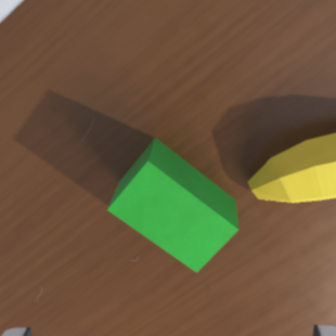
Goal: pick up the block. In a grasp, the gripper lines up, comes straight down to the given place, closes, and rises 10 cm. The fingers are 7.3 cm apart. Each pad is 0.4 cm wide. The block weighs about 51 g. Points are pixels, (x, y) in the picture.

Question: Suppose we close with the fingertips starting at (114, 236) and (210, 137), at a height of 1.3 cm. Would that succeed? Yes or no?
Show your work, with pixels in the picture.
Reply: Way in: clear.
The fingers overlap it by 2.1 cm from their tips.
Width at the pads: 3.1 cm
Once gripped, the pads press on it head-on.
Weight: about 51 g
Center of mass: (176, 204), 1.0 cm horizontally from the middle of where it's gripped
The pads can hold that.
Answer: Yes
